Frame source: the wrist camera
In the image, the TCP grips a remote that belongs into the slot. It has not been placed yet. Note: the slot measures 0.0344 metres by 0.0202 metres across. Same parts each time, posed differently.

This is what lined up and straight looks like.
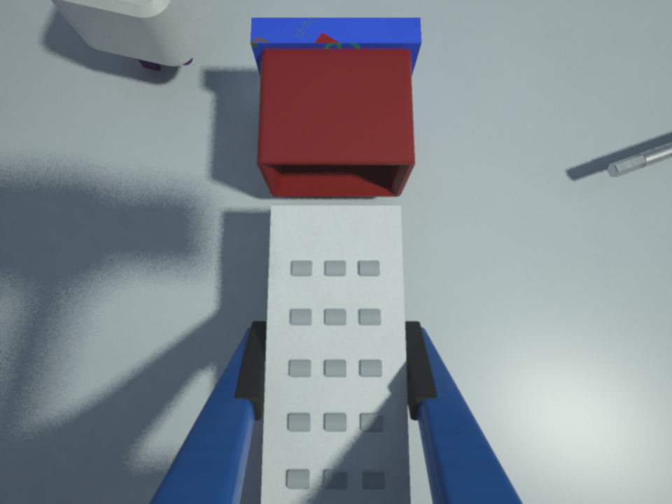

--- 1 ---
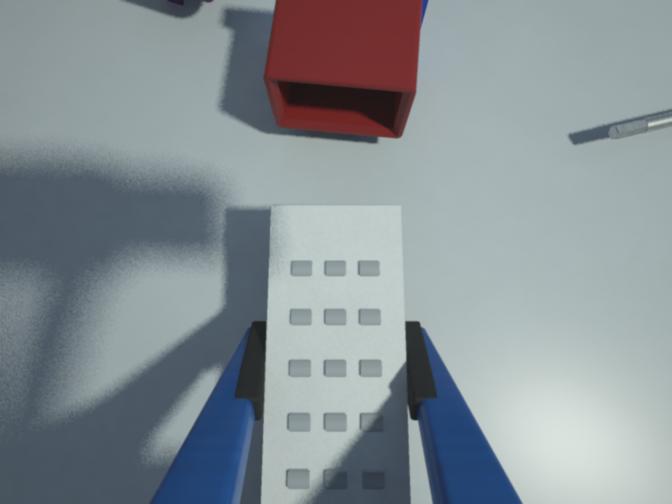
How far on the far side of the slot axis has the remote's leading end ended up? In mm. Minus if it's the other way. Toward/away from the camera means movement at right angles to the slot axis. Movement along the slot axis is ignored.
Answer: 1.5
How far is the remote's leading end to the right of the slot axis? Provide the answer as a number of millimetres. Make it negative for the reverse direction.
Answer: 2.4
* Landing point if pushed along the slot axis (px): (346, 114)
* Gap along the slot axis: 31.1 mm
